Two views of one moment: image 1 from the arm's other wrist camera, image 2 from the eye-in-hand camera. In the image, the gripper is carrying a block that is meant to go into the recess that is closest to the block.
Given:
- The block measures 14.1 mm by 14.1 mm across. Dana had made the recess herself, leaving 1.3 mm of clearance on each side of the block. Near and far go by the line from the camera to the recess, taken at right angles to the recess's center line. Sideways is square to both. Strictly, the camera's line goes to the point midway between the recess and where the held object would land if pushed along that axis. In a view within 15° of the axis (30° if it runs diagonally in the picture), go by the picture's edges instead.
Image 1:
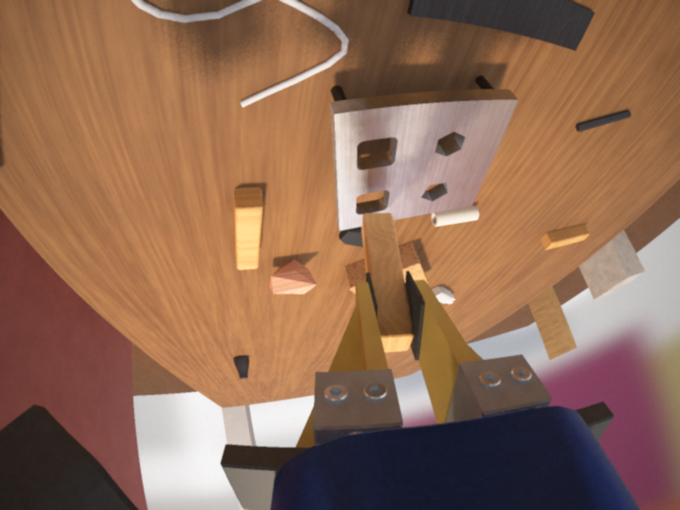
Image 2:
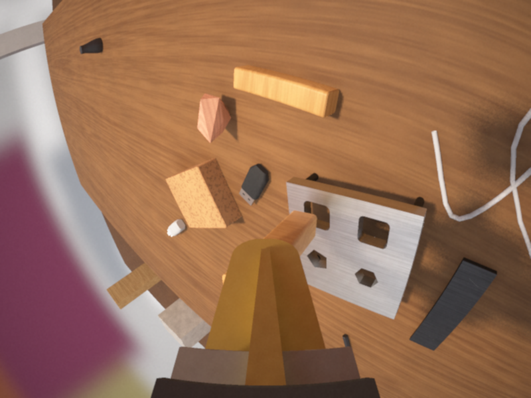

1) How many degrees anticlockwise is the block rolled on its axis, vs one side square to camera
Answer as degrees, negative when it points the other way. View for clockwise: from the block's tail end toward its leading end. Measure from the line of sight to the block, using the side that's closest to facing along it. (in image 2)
33
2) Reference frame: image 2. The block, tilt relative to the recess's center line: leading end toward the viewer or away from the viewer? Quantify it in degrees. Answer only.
Away, 15 deg
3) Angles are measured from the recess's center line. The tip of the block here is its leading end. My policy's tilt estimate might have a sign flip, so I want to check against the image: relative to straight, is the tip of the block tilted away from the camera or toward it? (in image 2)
The tip is tilted away from the camera.
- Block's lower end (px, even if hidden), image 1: [376, 222]
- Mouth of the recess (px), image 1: [372, 202]
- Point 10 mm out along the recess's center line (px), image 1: [378, 219]
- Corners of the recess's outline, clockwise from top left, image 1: [356, 195], [390, 189], [387, 209], [355, 215]
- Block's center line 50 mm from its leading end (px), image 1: [389, 314]
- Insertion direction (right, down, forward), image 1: [-0.21, -0.86, 0.47]
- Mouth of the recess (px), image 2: [316, 215]
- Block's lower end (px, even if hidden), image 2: [304, 223]
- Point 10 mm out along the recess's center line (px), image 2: [307, 225]
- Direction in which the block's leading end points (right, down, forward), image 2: [0.48, -0.33, 0.81]
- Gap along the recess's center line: 10.8 mm
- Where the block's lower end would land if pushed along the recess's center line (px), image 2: [314, 213]
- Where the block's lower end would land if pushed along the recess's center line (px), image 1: [370, 205]
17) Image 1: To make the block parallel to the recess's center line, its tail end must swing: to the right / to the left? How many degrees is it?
Right, 7 deg
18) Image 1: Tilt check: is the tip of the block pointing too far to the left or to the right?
right
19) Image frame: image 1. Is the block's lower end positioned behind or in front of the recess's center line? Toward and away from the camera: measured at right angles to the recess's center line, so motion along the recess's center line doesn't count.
Behind
